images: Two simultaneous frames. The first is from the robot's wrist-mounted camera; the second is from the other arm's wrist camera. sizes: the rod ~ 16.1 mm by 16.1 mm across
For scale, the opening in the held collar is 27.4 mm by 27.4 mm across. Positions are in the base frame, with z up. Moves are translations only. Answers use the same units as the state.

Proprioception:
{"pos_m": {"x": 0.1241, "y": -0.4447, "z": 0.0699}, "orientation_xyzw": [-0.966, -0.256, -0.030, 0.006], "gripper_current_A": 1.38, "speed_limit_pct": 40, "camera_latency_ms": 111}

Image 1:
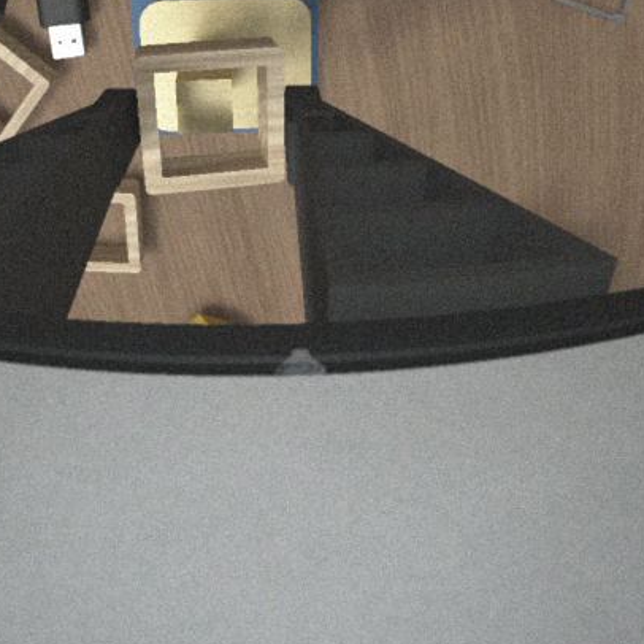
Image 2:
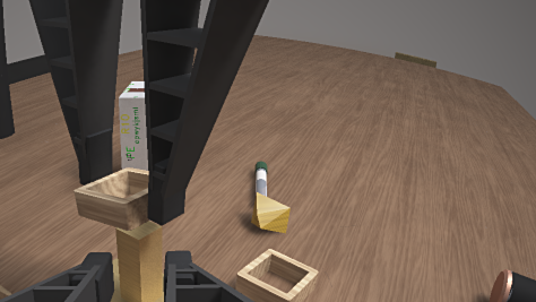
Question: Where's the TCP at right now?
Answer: {"x": 0.1241, "y": -0.4447, "z": 0.0699}
